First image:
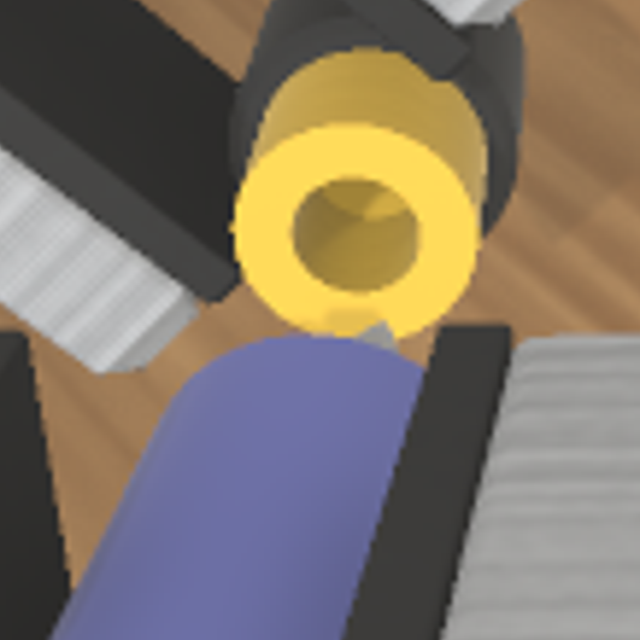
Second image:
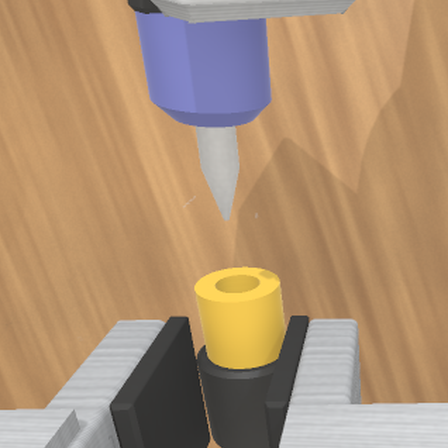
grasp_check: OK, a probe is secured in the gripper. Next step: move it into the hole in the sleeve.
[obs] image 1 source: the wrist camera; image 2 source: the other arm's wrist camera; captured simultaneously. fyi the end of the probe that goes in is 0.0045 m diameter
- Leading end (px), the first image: (382, 328)
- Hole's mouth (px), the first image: (356, 235)
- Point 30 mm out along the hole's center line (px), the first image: (285, 569)
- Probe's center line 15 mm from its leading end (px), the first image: (323, 494)
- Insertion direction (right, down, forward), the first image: [-0.11, -0.47, 0.88]
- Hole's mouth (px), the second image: (237, 283)
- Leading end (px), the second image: (226, 219)
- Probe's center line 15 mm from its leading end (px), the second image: (211, 94)
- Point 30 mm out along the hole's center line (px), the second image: (198, 26)
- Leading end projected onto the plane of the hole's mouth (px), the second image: (235, 278)
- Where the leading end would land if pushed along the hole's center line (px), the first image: (395, 252)
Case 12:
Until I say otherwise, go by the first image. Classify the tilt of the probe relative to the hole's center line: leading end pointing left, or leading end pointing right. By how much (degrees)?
4° right
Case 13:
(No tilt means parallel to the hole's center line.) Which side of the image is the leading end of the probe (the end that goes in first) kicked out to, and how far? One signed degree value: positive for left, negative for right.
-4°
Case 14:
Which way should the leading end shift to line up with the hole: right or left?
Left
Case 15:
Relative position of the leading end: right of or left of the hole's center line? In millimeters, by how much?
1.9 mm right
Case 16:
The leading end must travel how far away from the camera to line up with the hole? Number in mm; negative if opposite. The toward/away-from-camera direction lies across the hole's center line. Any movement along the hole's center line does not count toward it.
-0.4
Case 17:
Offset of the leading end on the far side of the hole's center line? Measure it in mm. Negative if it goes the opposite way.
0.4
